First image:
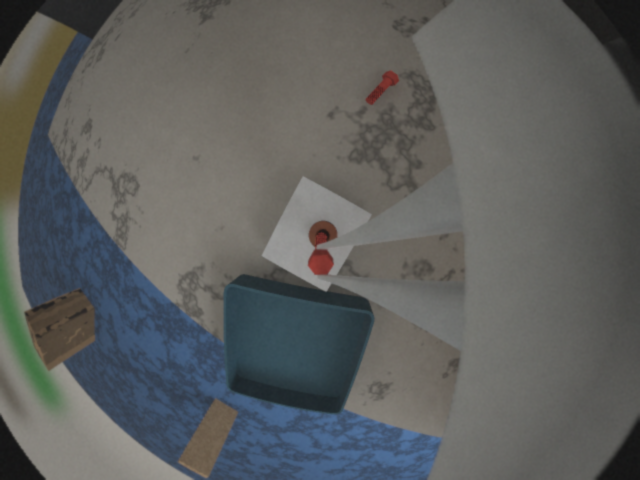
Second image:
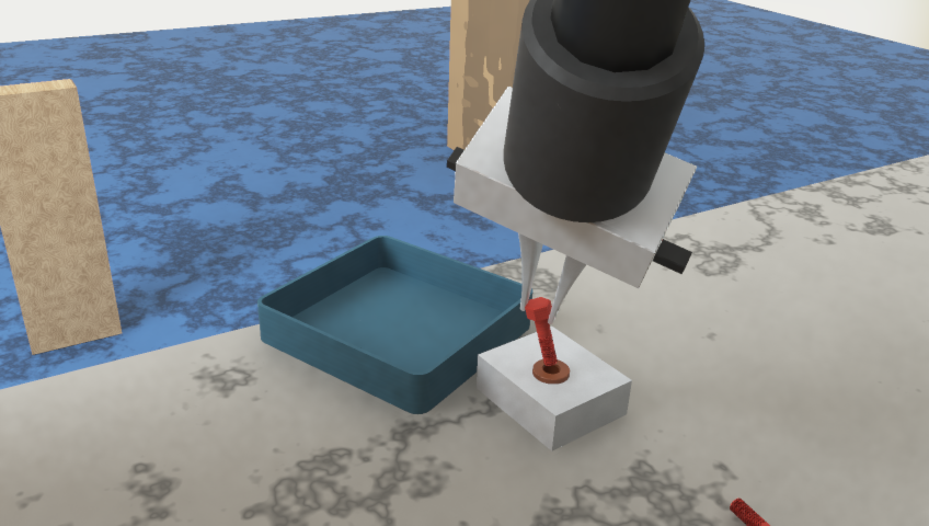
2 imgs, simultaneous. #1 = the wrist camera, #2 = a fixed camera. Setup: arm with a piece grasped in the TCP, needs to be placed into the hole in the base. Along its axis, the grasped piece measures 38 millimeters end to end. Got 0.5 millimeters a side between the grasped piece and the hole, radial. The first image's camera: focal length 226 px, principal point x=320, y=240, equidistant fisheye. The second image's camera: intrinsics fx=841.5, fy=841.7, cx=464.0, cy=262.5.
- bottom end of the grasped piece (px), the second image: x=550, y=362
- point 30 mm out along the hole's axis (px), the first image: x=320, y=242
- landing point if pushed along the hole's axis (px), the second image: x=550, y=367
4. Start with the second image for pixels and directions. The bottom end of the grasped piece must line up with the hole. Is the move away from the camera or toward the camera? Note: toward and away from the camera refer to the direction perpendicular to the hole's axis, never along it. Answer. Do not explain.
toward
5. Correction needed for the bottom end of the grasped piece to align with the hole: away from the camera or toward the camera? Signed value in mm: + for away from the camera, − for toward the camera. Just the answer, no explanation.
-1.2
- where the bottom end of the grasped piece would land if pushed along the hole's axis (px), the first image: x=321, y=237
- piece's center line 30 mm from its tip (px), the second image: x=540, y=315
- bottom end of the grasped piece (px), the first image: x=321, y=237
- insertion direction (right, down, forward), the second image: [-0.03, 0.88, 0.47]
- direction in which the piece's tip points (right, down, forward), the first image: [0.02, -0.41, 0.91]
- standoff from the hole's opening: 3.3 mm
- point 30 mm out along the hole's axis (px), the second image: x=556, y=322
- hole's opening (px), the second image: x=551, y=368
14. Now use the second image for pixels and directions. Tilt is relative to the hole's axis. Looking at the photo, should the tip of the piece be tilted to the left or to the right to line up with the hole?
To the left.
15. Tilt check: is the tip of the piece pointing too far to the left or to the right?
right
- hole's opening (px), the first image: x=323, y=235
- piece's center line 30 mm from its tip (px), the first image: x=320, y=258
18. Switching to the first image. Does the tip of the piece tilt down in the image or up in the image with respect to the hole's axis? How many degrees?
up, 15°
